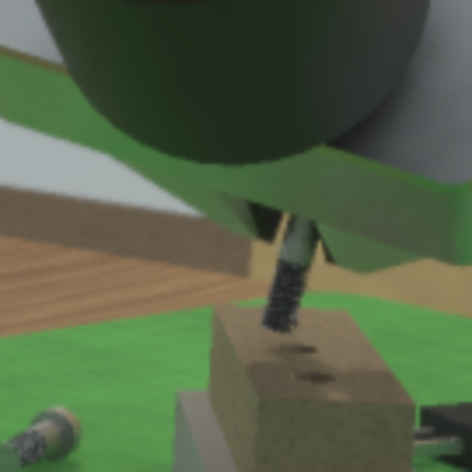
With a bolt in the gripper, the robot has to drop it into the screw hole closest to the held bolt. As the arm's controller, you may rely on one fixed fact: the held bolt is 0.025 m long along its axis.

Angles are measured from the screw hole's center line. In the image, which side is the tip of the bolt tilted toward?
Left

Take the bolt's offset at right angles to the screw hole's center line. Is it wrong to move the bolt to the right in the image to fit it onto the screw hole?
No
